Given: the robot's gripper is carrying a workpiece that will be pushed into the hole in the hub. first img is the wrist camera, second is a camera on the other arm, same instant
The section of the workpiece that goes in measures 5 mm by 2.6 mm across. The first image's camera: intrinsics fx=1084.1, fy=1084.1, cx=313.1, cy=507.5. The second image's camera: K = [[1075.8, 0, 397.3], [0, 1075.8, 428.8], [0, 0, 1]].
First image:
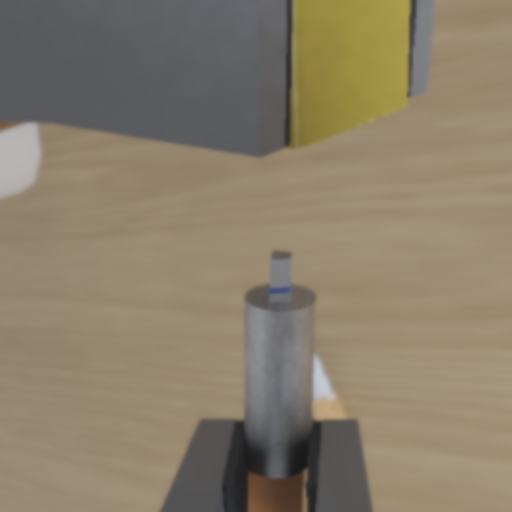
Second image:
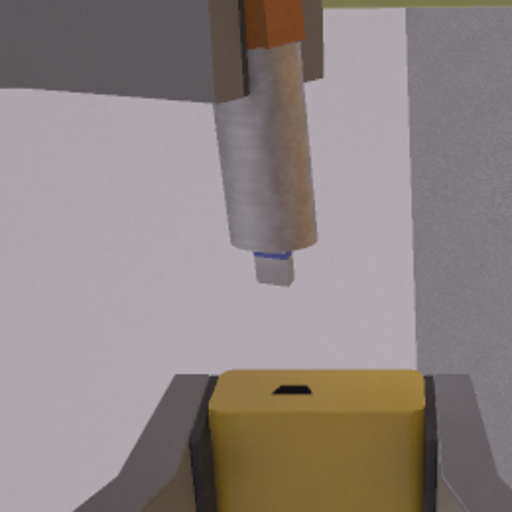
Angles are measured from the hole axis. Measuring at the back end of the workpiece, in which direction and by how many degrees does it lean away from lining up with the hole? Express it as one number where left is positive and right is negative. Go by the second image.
+3°

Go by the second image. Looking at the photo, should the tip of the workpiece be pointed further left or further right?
It should be pointed further left.

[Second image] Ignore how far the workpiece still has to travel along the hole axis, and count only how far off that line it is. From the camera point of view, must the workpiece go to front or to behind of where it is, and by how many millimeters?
To behind, 1.5 mm

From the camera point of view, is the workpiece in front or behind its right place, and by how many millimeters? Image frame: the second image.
In front, 1.5 mm

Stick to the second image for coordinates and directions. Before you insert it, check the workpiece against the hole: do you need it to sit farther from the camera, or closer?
Farther

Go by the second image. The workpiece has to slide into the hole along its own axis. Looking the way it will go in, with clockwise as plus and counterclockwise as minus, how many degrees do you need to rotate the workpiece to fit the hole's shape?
-28°

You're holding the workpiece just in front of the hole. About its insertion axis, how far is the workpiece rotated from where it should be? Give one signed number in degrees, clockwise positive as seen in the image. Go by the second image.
+28°

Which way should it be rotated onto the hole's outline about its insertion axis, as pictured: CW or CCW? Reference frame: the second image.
CCW

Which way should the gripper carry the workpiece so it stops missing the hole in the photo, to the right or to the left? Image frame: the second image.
It should carry it to the right.

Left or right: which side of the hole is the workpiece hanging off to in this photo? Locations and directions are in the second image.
left
